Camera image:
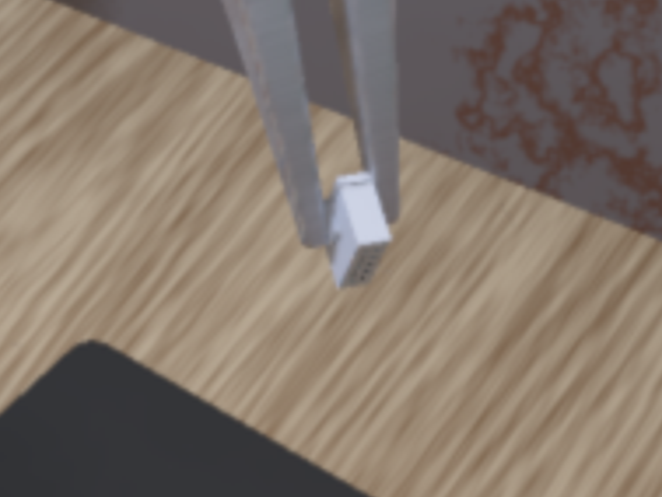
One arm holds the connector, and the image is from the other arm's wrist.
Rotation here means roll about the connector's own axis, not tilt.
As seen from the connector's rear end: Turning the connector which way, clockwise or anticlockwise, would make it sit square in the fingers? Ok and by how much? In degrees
14° clockwise
